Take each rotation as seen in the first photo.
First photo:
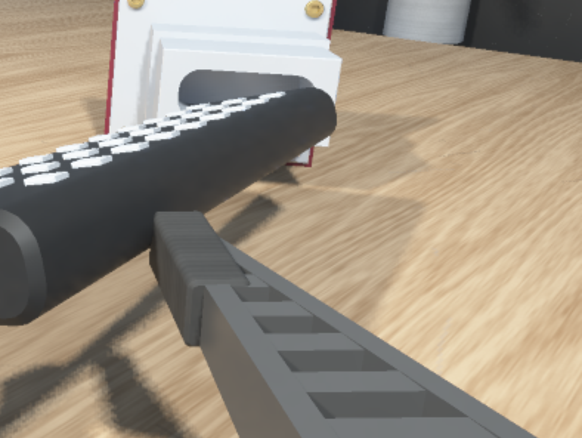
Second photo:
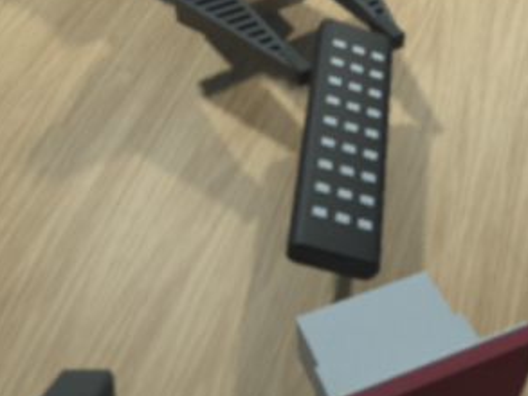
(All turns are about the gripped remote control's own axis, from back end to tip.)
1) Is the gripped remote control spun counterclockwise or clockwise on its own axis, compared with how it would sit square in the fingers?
counterclockwise
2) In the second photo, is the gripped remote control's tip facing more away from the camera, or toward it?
toward
